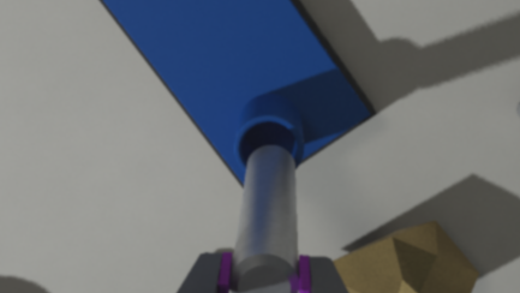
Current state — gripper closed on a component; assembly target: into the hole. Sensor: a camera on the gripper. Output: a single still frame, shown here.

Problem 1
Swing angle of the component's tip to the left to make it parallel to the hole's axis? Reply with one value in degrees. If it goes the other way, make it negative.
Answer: 1

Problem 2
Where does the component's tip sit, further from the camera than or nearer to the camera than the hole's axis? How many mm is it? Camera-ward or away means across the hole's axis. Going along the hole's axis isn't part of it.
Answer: 3.3 mm further

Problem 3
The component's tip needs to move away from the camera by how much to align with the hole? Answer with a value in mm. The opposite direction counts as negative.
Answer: -3.3

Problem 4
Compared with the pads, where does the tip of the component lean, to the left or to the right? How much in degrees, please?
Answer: 1 degree right

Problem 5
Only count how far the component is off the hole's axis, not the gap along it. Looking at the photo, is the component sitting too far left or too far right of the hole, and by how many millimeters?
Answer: Too far right, 0.8 mm

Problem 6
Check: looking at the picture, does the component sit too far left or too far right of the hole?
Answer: Too far right

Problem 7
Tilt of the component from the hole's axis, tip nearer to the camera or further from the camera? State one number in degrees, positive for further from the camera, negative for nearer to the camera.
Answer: 0
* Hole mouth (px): (269, 149)
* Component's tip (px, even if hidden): (271, 166)
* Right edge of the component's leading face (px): (289, 166)
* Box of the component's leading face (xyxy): [253, 148, 289, 183]
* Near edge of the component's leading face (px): (271, 148)
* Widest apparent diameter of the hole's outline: 56 px
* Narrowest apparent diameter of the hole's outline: 53 px
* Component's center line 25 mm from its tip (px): (269, 196)
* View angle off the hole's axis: 19 degrees
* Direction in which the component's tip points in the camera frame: [0.02, -0.27, 0.96]
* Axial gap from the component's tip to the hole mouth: 7.0 mm
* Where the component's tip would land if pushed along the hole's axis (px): (271, 158)
